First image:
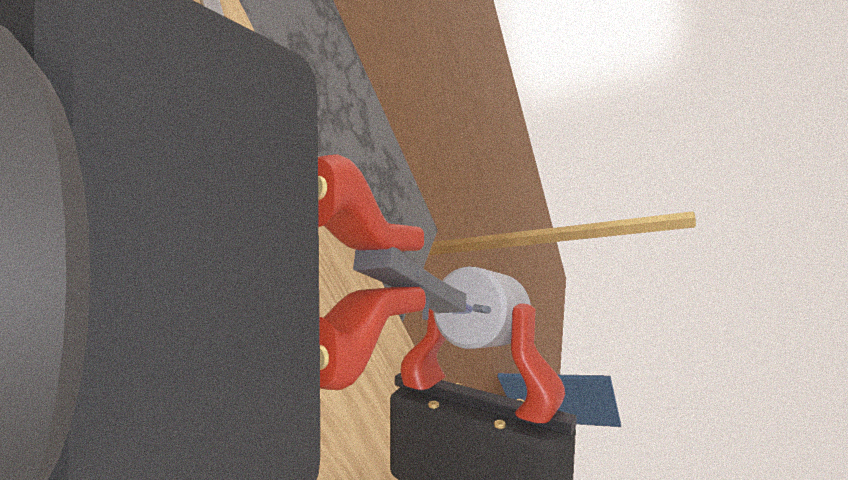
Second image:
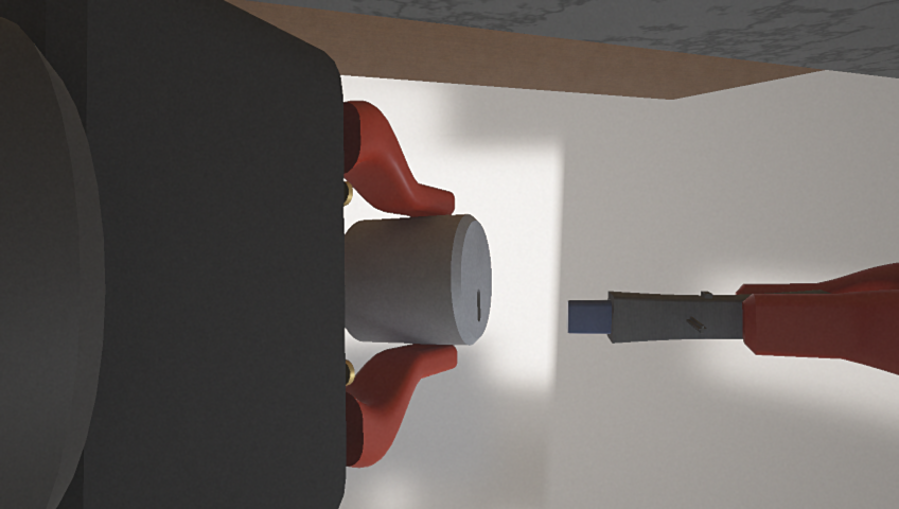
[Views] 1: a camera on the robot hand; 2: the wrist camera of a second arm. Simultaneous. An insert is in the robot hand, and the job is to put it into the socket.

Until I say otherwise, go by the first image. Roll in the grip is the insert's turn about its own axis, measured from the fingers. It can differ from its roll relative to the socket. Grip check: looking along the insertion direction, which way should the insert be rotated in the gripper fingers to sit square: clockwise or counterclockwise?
Clockwise
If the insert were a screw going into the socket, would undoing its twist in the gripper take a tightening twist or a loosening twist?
It would take a tightening twist of 4.9 degrees.
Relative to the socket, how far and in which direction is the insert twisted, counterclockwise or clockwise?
It's twisted 11.7° counterclockwise.
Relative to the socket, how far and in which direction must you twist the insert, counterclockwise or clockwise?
Twist it 11.7° clockwise.
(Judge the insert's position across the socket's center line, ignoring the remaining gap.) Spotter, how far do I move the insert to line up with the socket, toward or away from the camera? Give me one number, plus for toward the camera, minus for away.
-2.7 mm
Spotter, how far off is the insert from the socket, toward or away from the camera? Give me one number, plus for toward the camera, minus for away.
+2.7 mm
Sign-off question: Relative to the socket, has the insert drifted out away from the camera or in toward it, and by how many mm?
In toward the camera, 2.7 mm
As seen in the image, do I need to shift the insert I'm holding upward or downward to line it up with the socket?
upward
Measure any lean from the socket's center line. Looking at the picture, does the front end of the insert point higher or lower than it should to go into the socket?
lower
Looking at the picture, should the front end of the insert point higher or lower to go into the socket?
higher
